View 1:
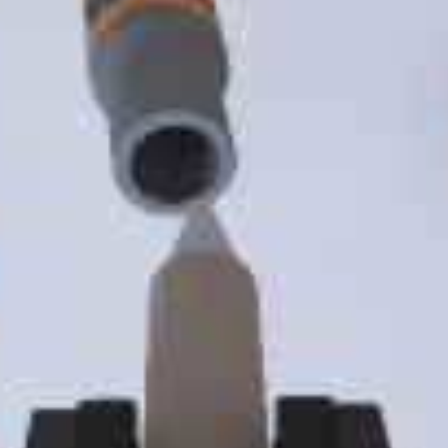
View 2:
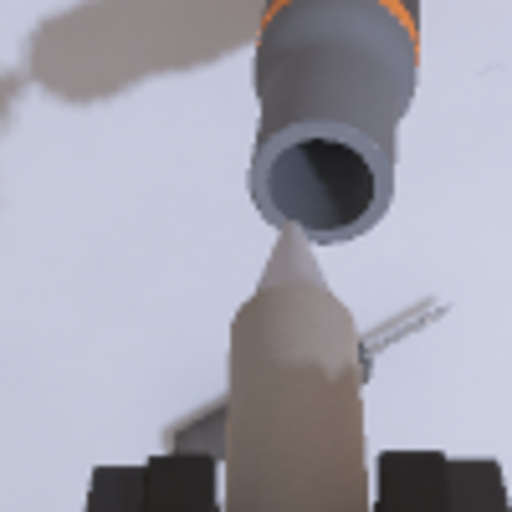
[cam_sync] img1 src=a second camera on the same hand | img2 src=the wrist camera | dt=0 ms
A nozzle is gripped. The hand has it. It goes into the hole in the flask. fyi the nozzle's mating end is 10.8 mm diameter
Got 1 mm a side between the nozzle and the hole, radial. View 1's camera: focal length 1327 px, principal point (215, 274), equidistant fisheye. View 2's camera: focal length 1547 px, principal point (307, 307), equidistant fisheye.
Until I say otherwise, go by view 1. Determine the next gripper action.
Tilt the nozzle's back end 5 deg right, pivoting on its leading end. Shift the nozzle 2.6 mm left. Then slide it straight in.
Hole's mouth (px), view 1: (175, 165)
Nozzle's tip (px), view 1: (201, 203)
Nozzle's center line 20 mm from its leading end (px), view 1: (203, 292)
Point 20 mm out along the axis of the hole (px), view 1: (188, 245)
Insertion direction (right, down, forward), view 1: [-0.11, -0.58, 0.81]
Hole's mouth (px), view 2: (320, 185)
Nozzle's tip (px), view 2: (291, 228)
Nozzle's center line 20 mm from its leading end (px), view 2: (293, 334)
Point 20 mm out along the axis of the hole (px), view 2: (308, 282)
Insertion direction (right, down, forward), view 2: [0.07, -0.59, 0.81]
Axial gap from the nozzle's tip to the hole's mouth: 9.9 mm
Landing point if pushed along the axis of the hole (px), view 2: (298, 183)
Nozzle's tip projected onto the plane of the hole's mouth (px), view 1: (194, 165)
